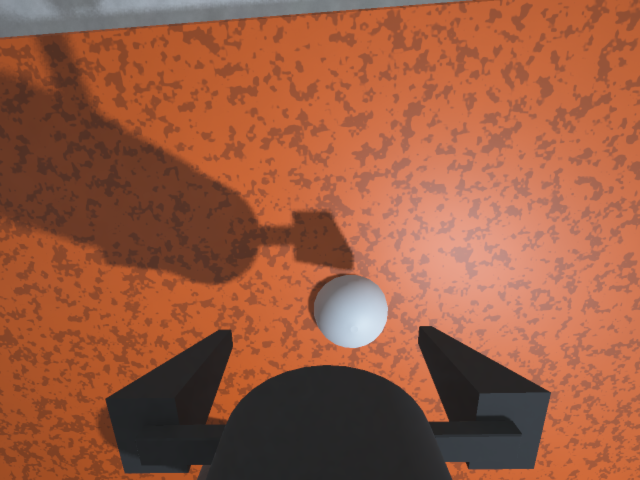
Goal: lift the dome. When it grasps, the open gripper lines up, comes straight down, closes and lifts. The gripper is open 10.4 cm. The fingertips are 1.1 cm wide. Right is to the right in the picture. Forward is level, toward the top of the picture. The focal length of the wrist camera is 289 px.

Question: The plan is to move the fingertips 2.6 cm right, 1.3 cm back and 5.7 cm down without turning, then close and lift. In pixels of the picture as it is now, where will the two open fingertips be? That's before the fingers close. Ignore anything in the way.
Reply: (289, 308) and (426, 305)

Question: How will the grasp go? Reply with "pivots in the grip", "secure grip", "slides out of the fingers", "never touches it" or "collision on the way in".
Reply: secure grip

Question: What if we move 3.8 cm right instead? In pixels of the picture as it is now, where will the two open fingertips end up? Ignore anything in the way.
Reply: (300, 337) and (486, 334)

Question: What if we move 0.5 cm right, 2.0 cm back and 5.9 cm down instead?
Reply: (263, 316) and (397, 313)

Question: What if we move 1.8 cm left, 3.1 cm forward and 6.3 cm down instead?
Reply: (229, 251) and (370, 248)

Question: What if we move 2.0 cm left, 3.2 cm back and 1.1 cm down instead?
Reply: (209, 371) and (375, 368)
